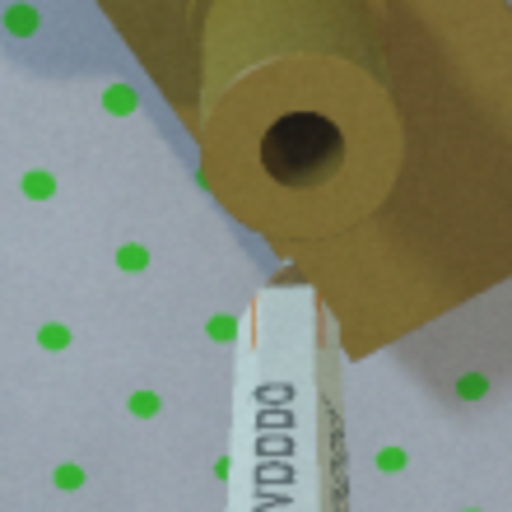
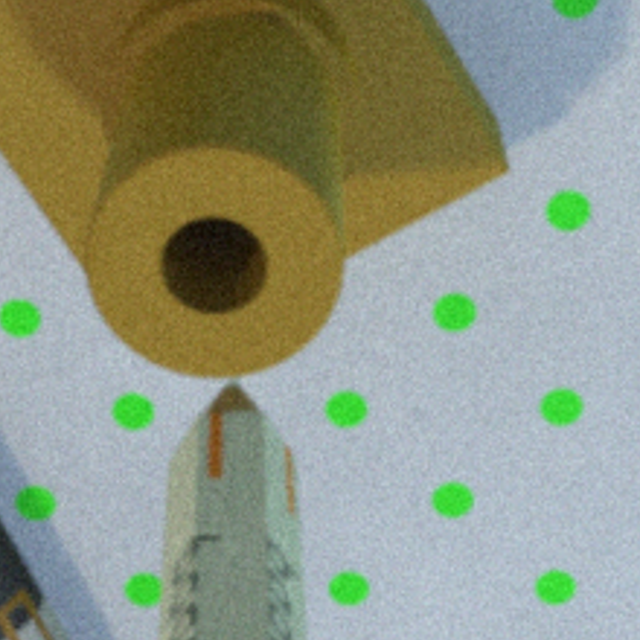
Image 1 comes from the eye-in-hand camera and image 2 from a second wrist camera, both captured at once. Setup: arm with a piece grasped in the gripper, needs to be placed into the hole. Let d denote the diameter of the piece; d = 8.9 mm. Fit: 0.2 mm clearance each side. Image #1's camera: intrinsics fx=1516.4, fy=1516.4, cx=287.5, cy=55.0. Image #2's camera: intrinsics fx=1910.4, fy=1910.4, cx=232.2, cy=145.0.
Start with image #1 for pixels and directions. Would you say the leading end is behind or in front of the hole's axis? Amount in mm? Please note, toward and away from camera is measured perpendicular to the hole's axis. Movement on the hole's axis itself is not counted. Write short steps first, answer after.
Image #1: leading end at [288, 263], hole at [302, 150]
Image #2: leading end at [232, 385], hole at [213, 266]
Let g be the gap along the axis, d the offset away from image #1's camera, and s the offset to the right in image #1
s ≈ -2.6 mm
In image #1 it looks 10.4 mm out along the axis: 0.42 g + 0.91 d + 0.02 s = 10.4
In image #2 it looks 8.7 mm out along the axis: 0.44 g - 0.88 d + 0.18 s = 8.7
Solving: g = 22.8 mm, d = 1.0 mm
So: Behind, 1.0 mm

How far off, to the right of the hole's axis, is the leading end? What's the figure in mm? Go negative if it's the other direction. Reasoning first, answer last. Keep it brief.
Leading end at [288, 263], hole at [302, 150]
Gap along the axis ≈ 22.9 mm
Pushed straight in, it lands at [279, 161]
Its miss has a component of 24.3 px to the left
Scale that way ≈ 9.22 px/mm
Offset = 24.3 / 9.22 = 2.6 mm
So: -2.6

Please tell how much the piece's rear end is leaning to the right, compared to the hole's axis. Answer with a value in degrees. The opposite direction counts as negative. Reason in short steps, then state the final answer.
Leading end at [288, 263]
30 mm back along its center line: [288, 457]
If it were straight, that would be at [303, 453]
The difference has a component of 16.2 px to the left
At about 13.15 px/mm, that's 16.2 / 13.15 = 1.2 mm
Its rear end leans asin(1.2 / 30) = 2° that way, so its leading end points to the right
So: -2
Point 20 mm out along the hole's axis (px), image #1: [313, 236]
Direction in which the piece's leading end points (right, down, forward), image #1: [0.00, -0.37, 0.93]
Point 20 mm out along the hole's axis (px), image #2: [201, 380]
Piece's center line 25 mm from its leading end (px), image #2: [232, 578]
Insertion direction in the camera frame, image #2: [0.04, -0.38, 0.93]
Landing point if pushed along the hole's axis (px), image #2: [243, 253]

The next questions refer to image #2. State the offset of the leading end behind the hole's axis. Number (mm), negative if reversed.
-1.4

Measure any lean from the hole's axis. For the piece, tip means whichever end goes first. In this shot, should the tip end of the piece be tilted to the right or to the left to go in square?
It should be tilted to the right.

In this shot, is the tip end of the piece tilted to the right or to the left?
It's tilted to the left.
